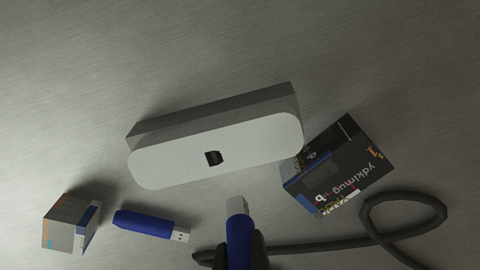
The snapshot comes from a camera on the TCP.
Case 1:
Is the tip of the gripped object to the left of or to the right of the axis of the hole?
Right
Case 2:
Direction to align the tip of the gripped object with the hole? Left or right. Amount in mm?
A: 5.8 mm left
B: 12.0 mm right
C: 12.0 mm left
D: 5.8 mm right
C
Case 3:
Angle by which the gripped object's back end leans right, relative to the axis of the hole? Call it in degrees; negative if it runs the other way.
6
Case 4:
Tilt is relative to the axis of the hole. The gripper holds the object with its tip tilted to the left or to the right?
The tip is tilted to the left.
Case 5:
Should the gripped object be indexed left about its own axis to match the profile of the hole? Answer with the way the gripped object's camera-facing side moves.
No
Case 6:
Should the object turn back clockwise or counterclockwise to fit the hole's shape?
clockwise
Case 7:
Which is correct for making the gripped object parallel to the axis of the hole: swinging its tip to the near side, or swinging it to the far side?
Far side
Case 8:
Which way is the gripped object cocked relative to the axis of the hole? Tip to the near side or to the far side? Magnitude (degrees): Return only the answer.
7 deg to the near side
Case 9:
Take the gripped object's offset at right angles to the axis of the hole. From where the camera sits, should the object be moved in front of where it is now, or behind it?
in front
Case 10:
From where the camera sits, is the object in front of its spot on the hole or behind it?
behind
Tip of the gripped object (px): (237,201)
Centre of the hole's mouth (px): (214,158)
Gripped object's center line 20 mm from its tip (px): (241,239)
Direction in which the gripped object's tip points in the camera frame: [-0.09, -0.54, 0.84]
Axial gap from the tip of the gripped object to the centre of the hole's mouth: 21.4 mm
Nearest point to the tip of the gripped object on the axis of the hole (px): (210,183)
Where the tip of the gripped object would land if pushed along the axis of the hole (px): (237,174)
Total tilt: 9 deg
